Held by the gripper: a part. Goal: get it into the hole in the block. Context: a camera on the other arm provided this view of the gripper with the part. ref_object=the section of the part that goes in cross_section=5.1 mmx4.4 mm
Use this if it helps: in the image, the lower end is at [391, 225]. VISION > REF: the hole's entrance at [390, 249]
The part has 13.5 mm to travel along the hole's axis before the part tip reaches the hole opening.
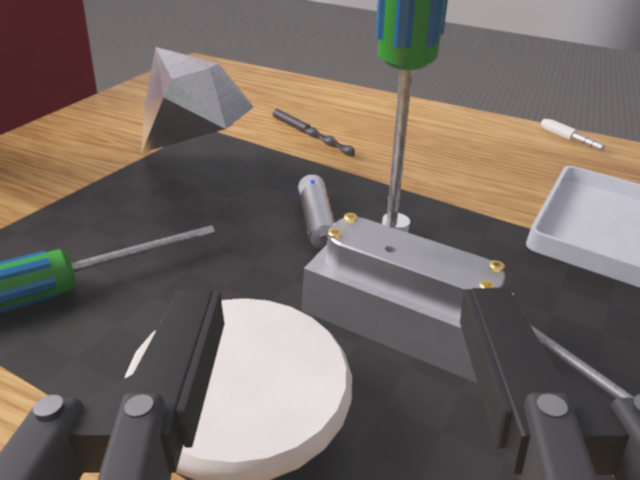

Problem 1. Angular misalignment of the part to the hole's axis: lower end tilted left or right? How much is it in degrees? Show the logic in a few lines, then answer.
Lower end at [391, 225]
50 mm back along its center line: [400, 133]
If it were straight, that would be at [407, 126]
The difference has a component of 6.0 px left
At about 2.4 px/mm, that's 6.0 / 2.4 = 2.5 mm
Its back end leans asin(2.5 / 50) = 3° that way, so its lower end points right
Answer: 3 degrees right
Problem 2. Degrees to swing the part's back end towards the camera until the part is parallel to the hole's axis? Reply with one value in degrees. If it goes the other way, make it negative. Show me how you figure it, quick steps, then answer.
If it were straight, the part would be seen about 58° from end-on
It's seen about 50° from end-on
Its back end leans 58 - 50 = 8° closer to the camera, so its lower end points farther from the camera
Answer: -8
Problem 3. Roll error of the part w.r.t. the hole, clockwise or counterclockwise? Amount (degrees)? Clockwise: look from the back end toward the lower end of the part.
Can't tell exactly from this view: probably between 33 degrees clockwise and 7 degrees counterclockwise. A closer look or another angle would help.
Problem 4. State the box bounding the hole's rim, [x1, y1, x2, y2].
[384, 246, 396, 252]
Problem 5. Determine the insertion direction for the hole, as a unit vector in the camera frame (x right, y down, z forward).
[-0.06, 0.83, 0.55]
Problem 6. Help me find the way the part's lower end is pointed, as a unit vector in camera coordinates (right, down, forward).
[0.02, 0.75, 0.66]
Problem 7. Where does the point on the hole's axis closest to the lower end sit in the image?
[394, 226]
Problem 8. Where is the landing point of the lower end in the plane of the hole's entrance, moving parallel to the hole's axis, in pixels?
[387, 248]
